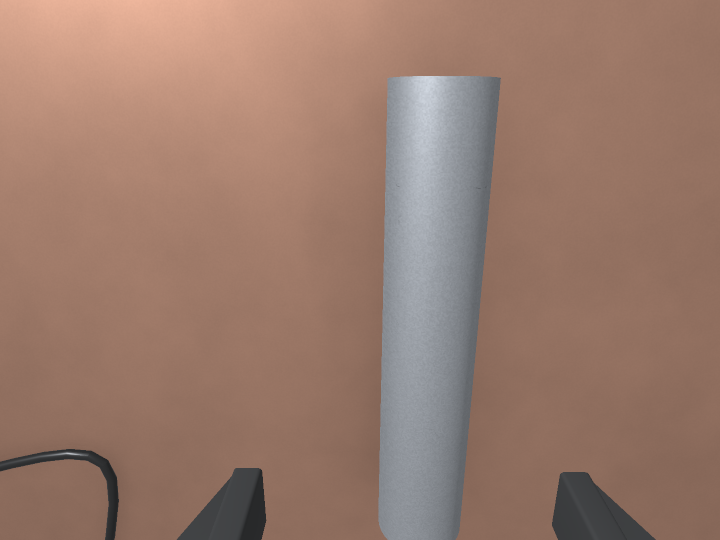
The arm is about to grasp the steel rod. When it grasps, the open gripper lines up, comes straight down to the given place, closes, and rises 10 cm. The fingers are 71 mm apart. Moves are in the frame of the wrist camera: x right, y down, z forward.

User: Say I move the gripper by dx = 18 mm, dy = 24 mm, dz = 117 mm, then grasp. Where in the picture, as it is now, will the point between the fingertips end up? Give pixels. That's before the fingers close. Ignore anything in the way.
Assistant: (422, 434)

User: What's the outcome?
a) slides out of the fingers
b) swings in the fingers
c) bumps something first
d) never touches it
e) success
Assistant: b

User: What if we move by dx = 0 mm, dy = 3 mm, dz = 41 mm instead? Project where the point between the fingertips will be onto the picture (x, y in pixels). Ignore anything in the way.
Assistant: (396, 448)

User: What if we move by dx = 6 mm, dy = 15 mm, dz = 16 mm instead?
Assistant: (426, 524)
